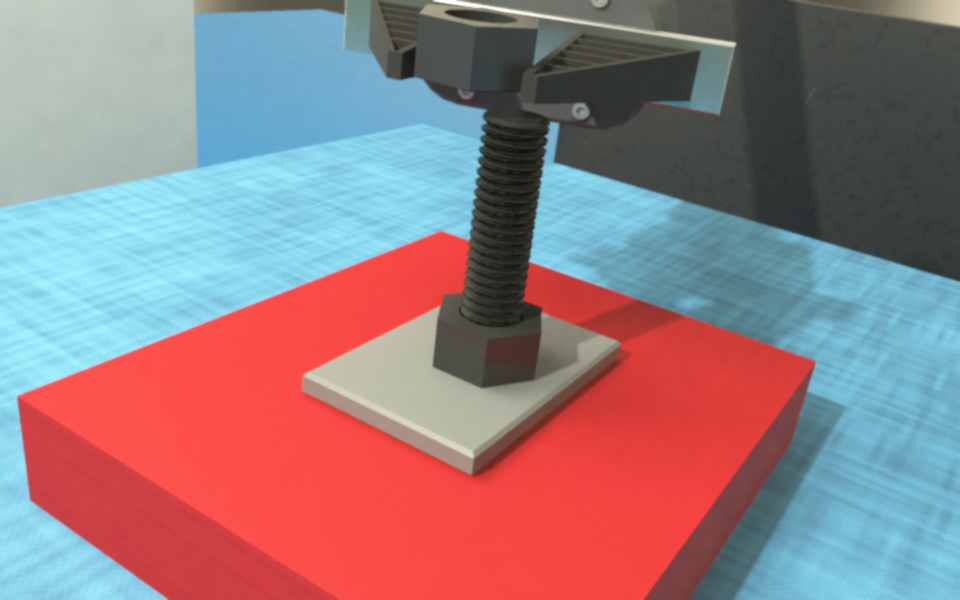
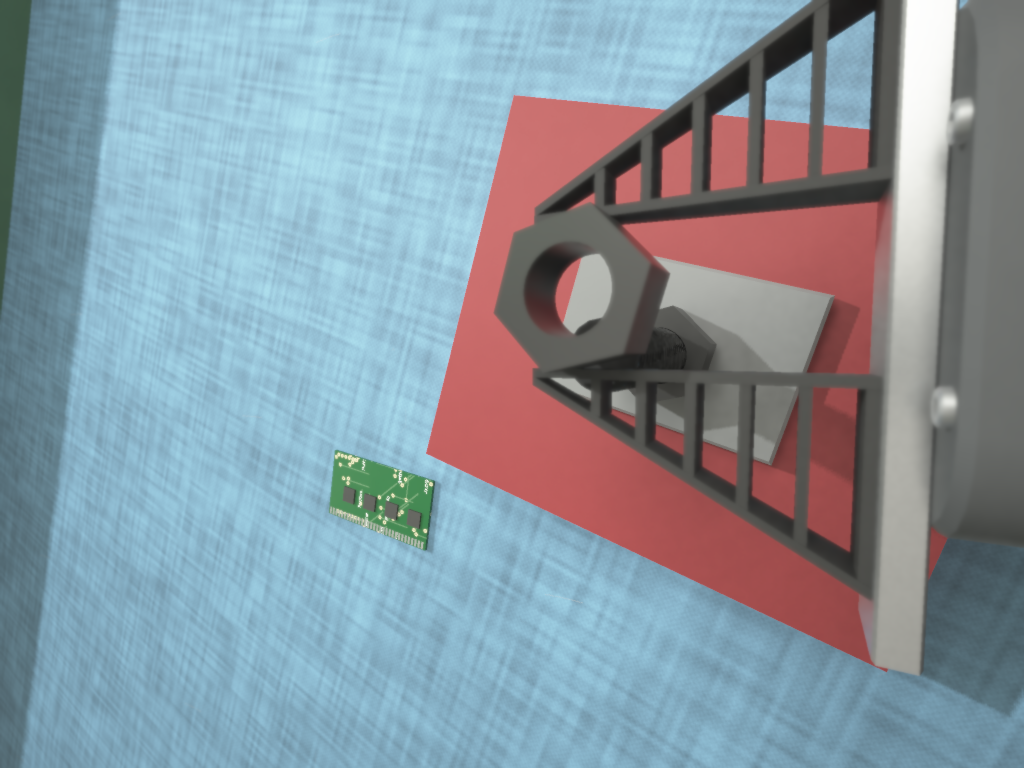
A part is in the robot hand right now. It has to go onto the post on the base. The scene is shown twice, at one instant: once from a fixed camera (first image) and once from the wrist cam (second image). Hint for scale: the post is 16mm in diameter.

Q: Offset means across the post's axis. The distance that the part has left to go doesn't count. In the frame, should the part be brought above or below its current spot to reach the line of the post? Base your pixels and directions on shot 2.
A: Below
